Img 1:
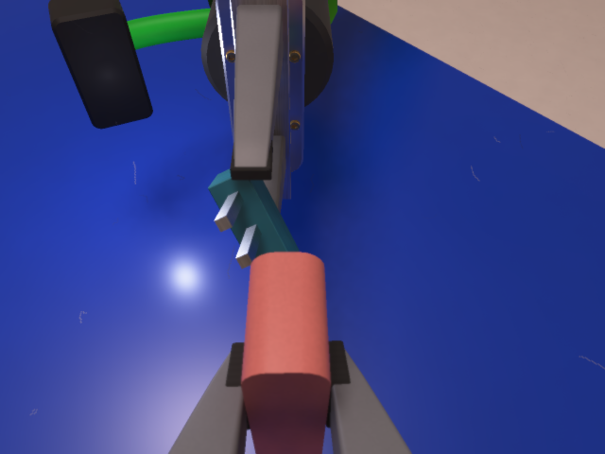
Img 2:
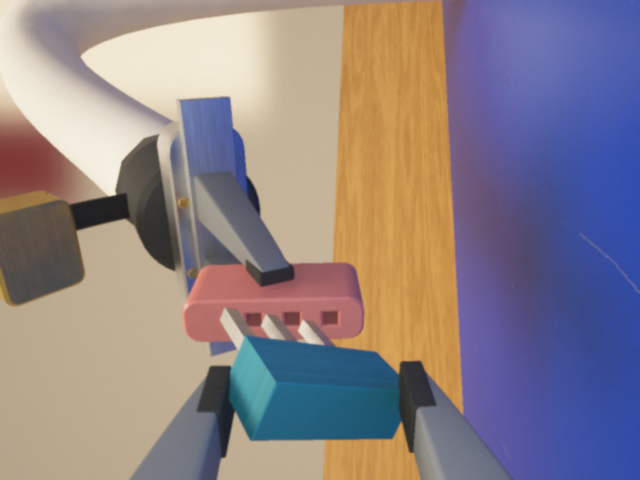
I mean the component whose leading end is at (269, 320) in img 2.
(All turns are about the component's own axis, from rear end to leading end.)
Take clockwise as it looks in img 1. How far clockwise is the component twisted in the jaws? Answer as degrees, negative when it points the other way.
-26
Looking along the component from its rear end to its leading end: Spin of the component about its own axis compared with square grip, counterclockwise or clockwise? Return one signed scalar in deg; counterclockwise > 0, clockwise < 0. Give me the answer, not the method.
-26
